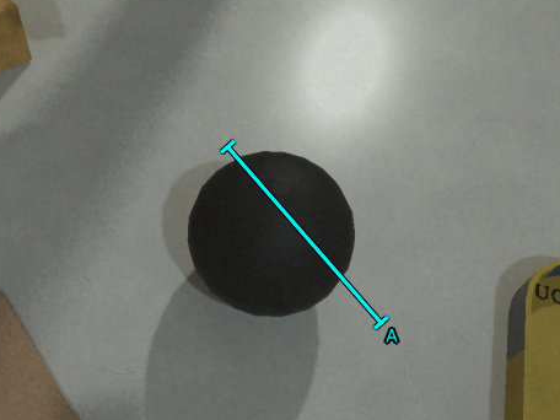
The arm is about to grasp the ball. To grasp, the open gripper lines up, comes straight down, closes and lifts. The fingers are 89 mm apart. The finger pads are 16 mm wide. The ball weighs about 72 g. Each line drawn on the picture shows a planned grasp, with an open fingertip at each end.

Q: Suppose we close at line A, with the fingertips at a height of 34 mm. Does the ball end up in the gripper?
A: Yes
